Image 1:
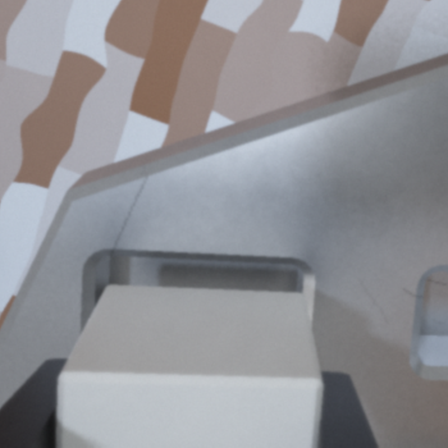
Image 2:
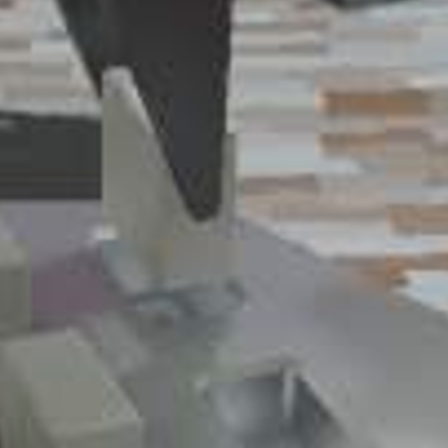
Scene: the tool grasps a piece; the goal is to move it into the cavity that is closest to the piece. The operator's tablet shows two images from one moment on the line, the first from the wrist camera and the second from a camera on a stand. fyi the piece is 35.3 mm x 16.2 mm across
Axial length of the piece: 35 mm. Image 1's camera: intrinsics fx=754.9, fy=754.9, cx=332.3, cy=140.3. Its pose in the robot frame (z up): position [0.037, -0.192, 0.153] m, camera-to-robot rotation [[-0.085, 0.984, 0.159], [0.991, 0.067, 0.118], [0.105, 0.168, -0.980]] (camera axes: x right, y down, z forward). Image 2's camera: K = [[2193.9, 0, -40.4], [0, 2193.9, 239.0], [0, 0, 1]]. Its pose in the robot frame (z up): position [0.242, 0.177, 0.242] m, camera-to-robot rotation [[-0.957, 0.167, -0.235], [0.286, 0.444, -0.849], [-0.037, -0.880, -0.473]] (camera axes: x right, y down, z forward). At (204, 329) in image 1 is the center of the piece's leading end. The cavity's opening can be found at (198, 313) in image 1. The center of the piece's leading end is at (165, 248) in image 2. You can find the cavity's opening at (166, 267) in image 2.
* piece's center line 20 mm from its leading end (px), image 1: (197, 382)
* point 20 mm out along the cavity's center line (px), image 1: (190, 362)
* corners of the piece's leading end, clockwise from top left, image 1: (111, 288), (299, 296), (293, 369), (108, 364)
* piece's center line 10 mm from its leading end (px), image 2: (166, 206)
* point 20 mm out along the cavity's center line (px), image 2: (166, 182)
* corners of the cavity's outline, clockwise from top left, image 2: (90, 234), (175, 219), (245, 302), (155, 319)
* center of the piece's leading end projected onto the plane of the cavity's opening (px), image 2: (165, 271)
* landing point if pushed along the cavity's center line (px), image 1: (206, 317)
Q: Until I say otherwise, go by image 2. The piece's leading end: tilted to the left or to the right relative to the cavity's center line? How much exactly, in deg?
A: 0 deg
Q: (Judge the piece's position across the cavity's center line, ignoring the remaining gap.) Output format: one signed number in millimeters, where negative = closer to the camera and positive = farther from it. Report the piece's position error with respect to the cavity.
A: -2
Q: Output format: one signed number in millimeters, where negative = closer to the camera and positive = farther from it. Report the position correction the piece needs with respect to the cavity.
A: 2
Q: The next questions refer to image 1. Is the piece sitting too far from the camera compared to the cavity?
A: Yes
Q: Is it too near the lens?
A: No
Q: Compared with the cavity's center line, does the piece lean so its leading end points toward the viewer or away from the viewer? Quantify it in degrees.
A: 0 deg
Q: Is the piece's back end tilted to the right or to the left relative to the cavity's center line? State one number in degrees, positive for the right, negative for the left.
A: 0
